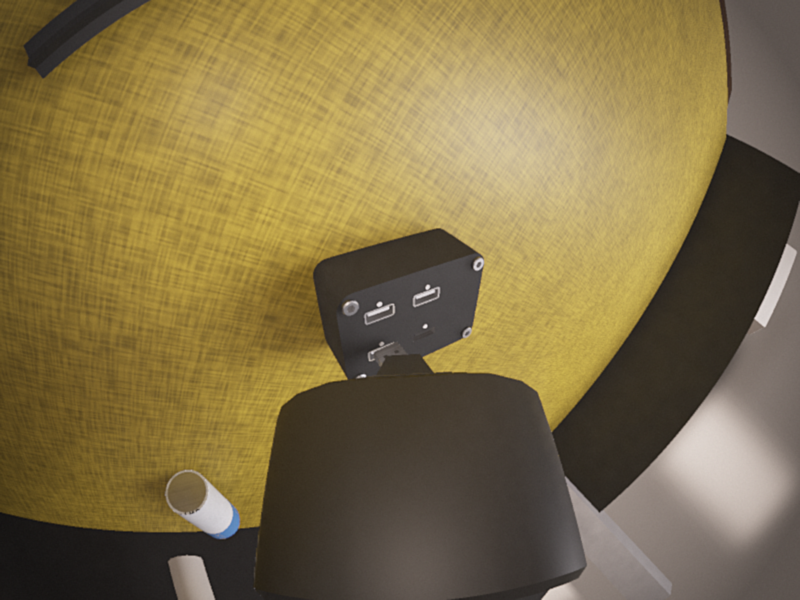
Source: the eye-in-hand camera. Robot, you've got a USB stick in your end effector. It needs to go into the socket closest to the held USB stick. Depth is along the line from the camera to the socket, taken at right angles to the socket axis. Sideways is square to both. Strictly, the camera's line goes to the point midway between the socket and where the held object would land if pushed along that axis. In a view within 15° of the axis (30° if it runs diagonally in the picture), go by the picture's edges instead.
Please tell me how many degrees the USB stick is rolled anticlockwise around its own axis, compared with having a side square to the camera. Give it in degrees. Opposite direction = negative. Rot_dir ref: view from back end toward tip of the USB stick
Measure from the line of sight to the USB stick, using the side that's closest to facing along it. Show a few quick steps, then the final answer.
Across its tip, its midline runs from (373, 355) to (397, 344)
Square to the camera, that would run from (374, 358) to (396, 341)
So it's rolled about 20° clockwise
Answer: -20
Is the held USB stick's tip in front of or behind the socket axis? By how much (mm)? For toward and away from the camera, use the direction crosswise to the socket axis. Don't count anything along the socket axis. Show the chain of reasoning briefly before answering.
Tip at (385, 349), socket at (381, 351)
Gap along the axis ≈ 4.1 mm
Pushed straight in, it lands at (381, 344)
Its miss has a component of 6.5 px toward the viewer
Scale that way ≈ 1.36 px/mm
Offset = 6.5 / 1.36 = 4.8 mm
Answer: 4.8 mm in front
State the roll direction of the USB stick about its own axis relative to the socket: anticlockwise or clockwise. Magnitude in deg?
3° anticlockwise
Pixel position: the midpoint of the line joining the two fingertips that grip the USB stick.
(404, 370)
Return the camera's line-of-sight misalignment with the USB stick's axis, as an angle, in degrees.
50
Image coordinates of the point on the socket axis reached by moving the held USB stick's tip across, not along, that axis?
(386, 357)
